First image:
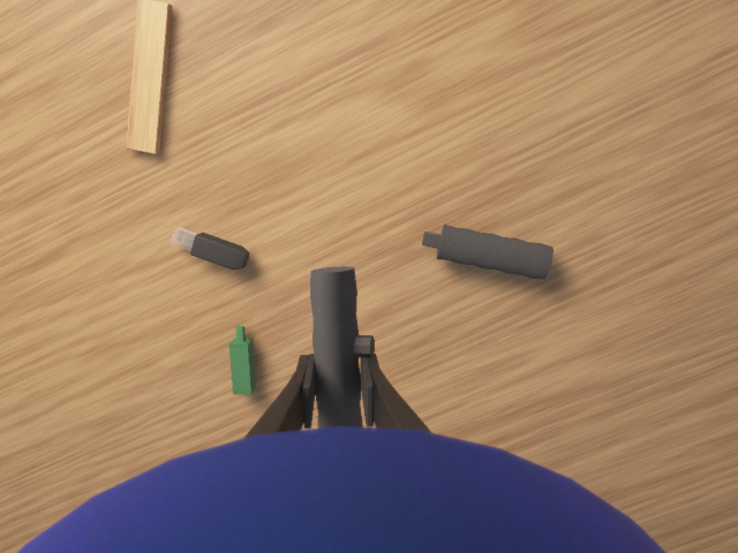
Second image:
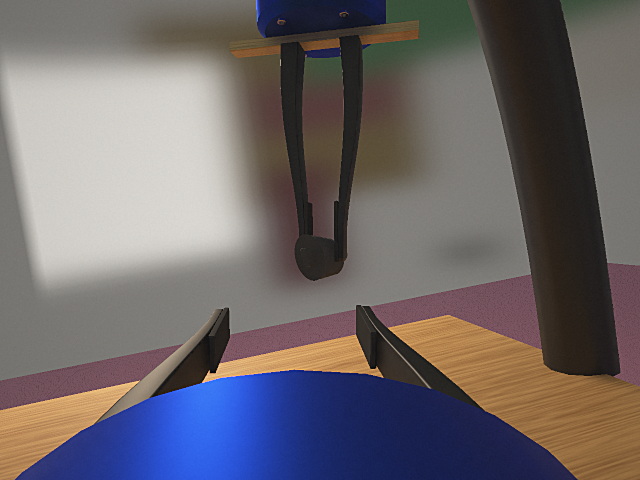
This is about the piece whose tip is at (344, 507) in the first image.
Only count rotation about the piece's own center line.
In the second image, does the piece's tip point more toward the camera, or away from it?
Toward

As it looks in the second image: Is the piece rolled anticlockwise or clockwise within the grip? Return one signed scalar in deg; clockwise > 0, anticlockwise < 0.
-17
